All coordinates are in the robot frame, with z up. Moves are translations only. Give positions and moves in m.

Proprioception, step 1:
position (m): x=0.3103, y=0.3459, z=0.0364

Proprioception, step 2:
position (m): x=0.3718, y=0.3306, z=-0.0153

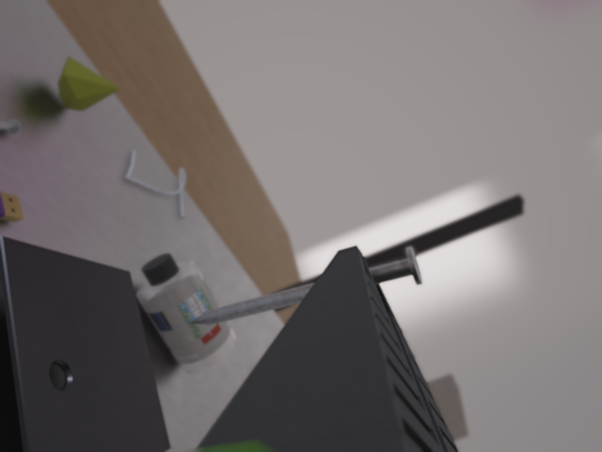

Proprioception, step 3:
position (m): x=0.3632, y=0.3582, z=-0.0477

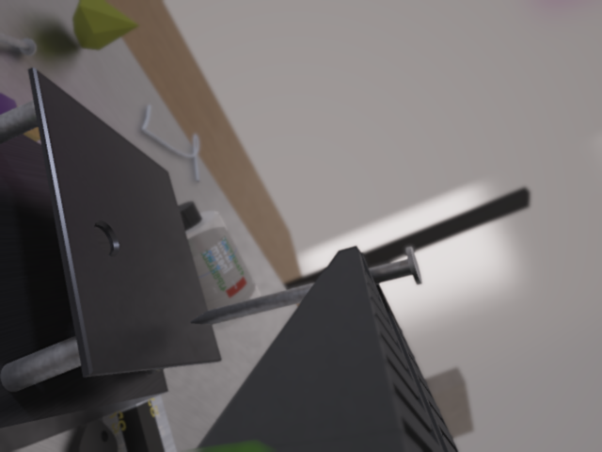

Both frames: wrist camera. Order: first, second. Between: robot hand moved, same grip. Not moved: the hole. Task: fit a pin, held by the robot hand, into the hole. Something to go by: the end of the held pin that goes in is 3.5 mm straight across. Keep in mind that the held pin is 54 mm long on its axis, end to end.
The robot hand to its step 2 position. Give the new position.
x=0.3718, y=0.3306, z=-0.0153
